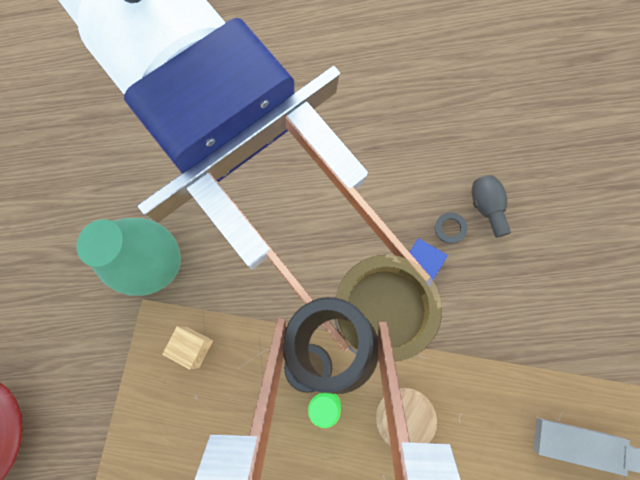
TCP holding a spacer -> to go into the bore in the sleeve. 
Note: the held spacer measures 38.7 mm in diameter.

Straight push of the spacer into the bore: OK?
Not yet. Tilt the spacer's rear end 14.0° right and 5.5° toward the bottom of the picture, pivoting on its leading end. Move the spacer 25.1 mm right and 20.2 mm toward the top of the picture. Then push it straight in.
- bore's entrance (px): (388, 306)
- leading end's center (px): (337, 349)
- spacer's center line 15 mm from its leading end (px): (328, 344)
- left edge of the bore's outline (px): (347, 306)
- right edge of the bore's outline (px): (429, 306)
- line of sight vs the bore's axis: 10.7°
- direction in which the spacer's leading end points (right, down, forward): [0.27, 0.36, 0.89]
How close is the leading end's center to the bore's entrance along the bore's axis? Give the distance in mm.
Unclear when looking along the axis: roughly 0 to 13 mm. A look from the side would help.
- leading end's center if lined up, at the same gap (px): (390, 304)
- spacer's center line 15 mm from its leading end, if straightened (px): (337, 347)
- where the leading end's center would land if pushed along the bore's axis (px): (336, 349)
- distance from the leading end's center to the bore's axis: 32.2 mm
